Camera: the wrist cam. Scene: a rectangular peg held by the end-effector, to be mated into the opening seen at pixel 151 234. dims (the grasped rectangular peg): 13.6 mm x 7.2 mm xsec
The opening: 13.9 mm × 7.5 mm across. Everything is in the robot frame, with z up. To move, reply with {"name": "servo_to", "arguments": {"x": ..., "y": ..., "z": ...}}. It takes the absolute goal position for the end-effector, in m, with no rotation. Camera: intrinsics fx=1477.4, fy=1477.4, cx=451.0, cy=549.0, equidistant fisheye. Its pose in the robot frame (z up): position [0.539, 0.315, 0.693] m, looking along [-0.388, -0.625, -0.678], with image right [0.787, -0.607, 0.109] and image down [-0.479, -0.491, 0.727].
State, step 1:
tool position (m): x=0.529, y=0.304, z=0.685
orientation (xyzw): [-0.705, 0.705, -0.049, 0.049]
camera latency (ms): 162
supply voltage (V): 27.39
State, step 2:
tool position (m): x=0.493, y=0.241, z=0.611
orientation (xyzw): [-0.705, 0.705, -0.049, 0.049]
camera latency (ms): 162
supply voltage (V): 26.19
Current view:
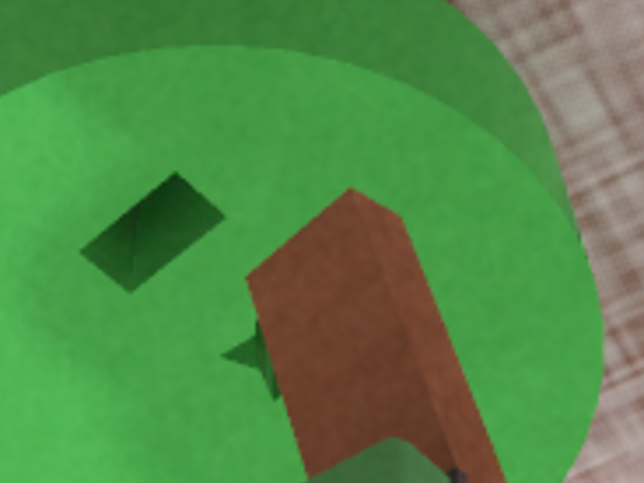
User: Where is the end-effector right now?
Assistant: x=0.493, y=0.241, z=0.611

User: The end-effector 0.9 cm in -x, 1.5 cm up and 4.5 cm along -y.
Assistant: {"name": "servo_to", "arguments": {"x": 0.484, "y": 0.196, "z": 0.626}}

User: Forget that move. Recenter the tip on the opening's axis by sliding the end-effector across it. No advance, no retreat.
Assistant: {"name": "servo_to", "arguments": {"x": 0.476, "y": 0.247, "z": 0.611}}

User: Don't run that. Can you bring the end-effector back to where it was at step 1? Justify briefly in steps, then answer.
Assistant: Now at x=0.493, y=0.241, z=0.611
Move by x=0.036, y=0.063, z=0.074
x: 0.493 + 0.036 = 0.529
y: 0.241 + 0.063 = 0.304
z: 0.611 + 0.074 = 0.685
=> {"name": "servo_to", "arguments": {"x": 0.529, "y": 0.304, "z": 0.685}}
